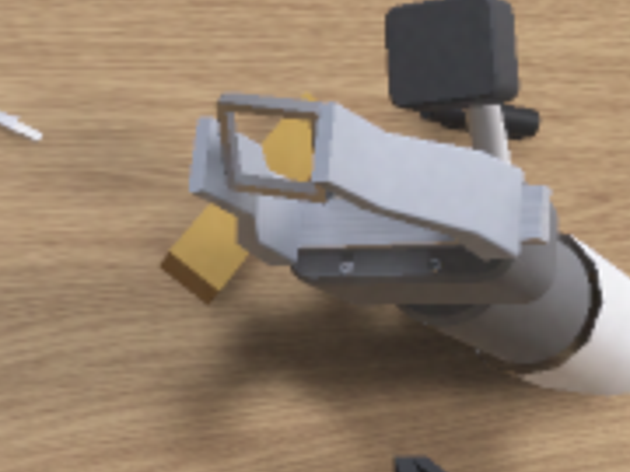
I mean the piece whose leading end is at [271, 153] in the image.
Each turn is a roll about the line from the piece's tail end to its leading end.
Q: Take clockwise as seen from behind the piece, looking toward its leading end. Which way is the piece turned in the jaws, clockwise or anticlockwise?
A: anticlockwise
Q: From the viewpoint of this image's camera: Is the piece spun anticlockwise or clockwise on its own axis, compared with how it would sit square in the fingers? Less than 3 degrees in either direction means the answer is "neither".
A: clockwise
